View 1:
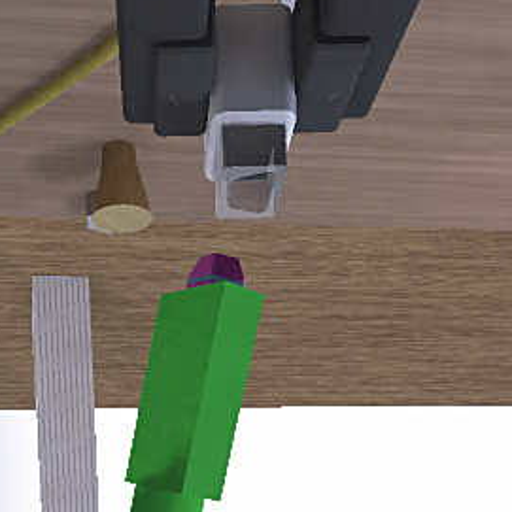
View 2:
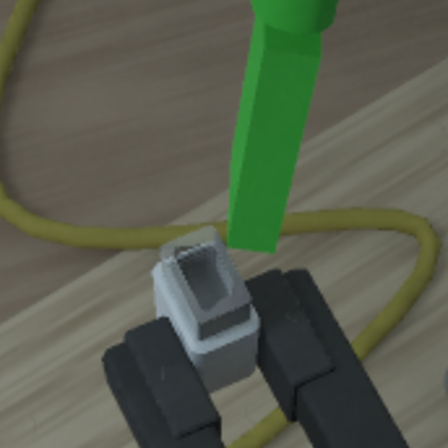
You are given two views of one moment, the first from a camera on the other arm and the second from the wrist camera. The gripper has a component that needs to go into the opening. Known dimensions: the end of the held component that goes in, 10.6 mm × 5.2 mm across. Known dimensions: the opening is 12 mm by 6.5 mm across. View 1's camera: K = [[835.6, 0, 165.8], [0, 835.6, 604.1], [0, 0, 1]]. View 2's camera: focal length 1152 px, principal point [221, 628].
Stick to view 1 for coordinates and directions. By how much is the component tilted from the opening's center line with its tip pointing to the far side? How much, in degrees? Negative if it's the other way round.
-9

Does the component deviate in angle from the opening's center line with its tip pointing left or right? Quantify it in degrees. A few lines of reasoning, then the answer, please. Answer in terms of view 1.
Tip at [217, 258]
30 mm back along its center line: [177, 456]
If it were straight, that would be at [225, 456]
The difference has a component of 49.5 px left
At about 6.58 px/mm, that's 49.5 / 6.58 = 7.5 mm
Its back end leans asin(7.5 / 30) = 14° that way, so its tip points right
=> Right, 14°

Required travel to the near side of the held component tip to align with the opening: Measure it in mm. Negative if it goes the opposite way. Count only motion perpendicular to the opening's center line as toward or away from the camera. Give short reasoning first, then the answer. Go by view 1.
View 1: tip at [217, 258], opening at [250, 193]
View 2: tip at [246, 231], opening at [205, 273]
Let g be the gap along the axis, d the offset away from view 1's camera, and s the offset to the right in view 1
s ≈ -5.3 mm
In view 1 it looks 8.3 mm out along the axis: 0.88 g + 0.48 d + 0.01 s = 8.3
In view 2 it looks 6.1 mm across the axis (right is positive): -0.52 d - 0.85 s = 6.1
Solving: g = 11.2 mm, d = -3.1 mm
=> -3.1

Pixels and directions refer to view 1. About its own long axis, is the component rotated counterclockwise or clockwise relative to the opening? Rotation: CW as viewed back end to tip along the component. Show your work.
Across its tip, its midline runs from [207, 254] to [227, 262]
Matched to the opening, that would run from [206, 256] to [228, 260]
So it's rolled about 29° clockwise
=> Clockwise
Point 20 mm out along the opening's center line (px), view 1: [255, 321]
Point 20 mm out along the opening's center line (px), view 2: [205, 196]
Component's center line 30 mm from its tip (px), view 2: [284, 44]
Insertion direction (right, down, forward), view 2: [-0.01, 0.23, 0.97]
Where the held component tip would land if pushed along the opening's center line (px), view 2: [244, 271]
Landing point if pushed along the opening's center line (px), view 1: [214, 186]

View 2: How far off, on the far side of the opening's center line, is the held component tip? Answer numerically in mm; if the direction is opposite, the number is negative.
+0.4
